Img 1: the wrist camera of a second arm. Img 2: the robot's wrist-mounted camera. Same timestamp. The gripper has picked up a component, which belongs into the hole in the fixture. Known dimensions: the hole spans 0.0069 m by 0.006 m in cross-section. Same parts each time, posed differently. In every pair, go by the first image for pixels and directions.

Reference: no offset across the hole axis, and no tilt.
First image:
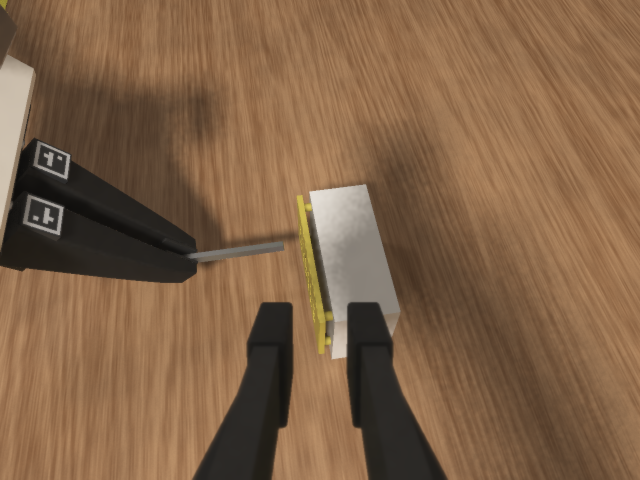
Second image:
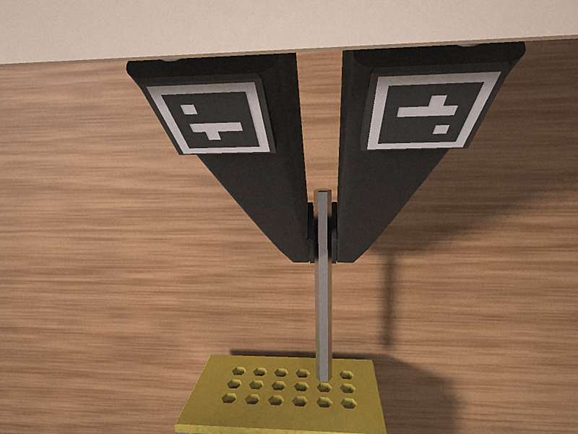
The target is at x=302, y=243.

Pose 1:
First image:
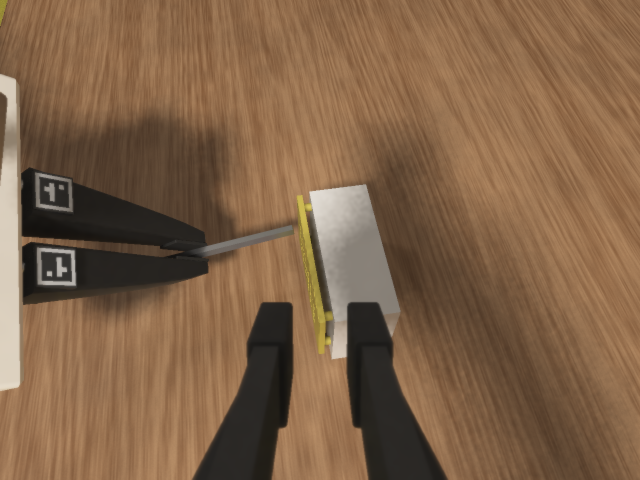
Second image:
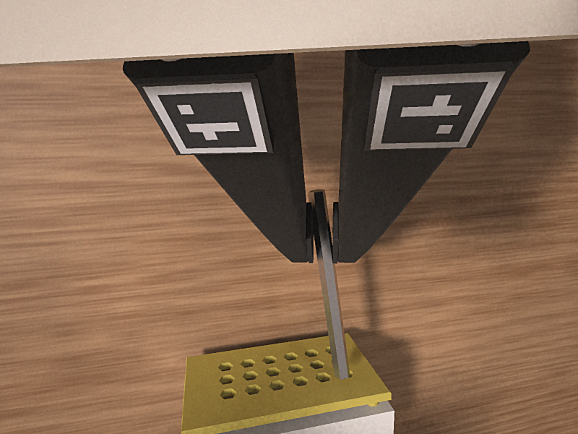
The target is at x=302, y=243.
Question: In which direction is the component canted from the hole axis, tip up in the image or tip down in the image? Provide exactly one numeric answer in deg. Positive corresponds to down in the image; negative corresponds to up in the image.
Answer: -6
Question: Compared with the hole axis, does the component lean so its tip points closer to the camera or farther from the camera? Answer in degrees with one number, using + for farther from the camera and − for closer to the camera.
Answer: 4

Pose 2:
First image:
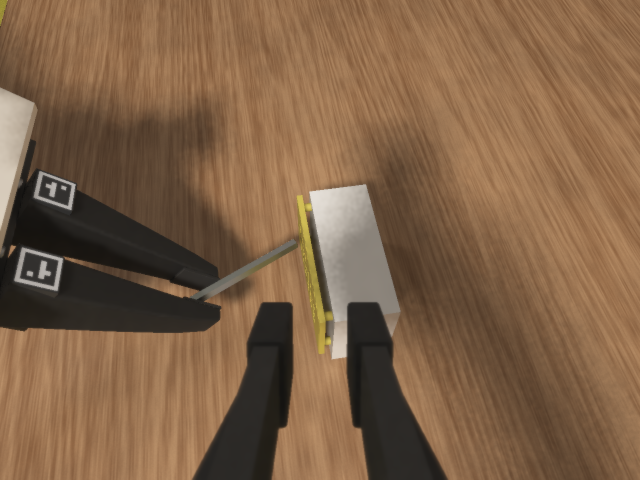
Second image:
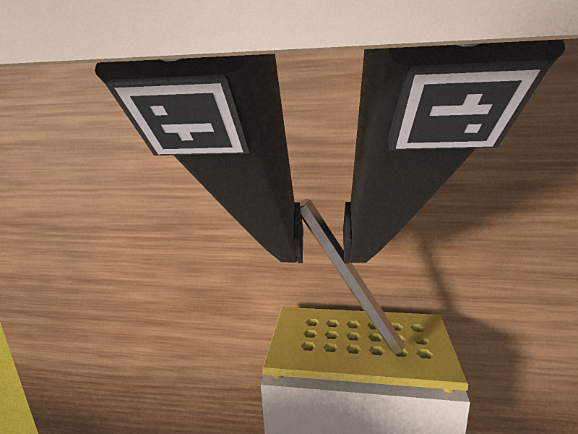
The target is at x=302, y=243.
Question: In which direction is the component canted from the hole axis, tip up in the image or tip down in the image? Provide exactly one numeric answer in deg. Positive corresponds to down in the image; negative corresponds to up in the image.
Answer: -20
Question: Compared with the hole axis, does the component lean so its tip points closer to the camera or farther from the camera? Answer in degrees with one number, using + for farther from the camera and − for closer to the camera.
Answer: 23
